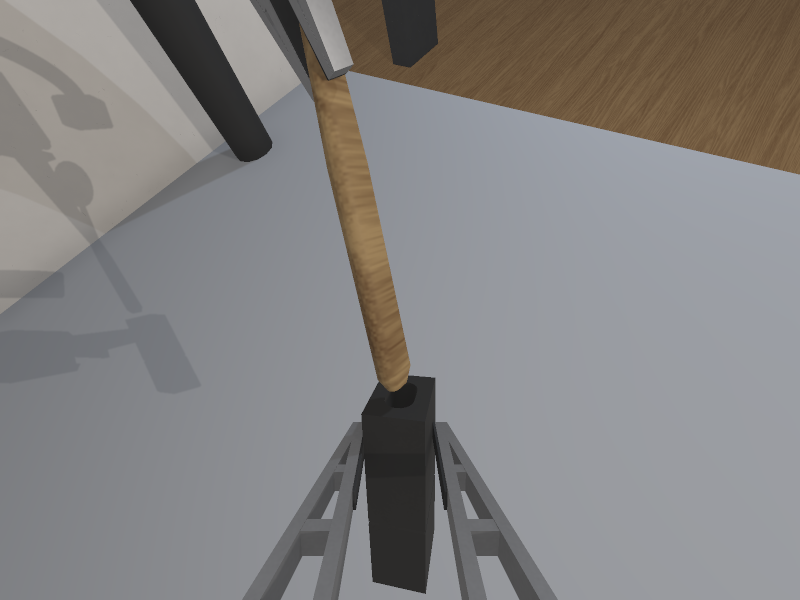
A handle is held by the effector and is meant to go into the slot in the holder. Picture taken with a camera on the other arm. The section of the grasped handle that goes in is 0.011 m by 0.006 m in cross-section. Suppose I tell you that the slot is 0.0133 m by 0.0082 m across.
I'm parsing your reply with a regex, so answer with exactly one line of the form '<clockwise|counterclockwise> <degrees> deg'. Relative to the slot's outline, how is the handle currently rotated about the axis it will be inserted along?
clockwise 21 deg
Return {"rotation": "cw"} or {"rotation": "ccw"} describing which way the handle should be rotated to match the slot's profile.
{"rotation": "ccw"}
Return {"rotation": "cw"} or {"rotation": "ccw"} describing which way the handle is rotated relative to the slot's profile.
{"rotation": "cw"}
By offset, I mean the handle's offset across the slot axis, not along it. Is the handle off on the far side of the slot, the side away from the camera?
No
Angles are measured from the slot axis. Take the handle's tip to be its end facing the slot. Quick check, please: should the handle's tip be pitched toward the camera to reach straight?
No
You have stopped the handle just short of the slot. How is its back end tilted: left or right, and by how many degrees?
Left, 10°
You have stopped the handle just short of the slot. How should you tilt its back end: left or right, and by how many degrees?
Right, 10°
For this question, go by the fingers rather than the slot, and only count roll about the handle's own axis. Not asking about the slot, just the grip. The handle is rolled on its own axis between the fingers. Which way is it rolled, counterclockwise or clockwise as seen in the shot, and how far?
Counterclockwise, 26°
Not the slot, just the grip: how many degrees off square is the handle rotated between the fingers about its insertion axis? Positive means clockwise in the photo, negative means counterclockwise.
-26°
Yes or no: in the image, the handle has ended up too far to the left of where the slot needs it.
Yes
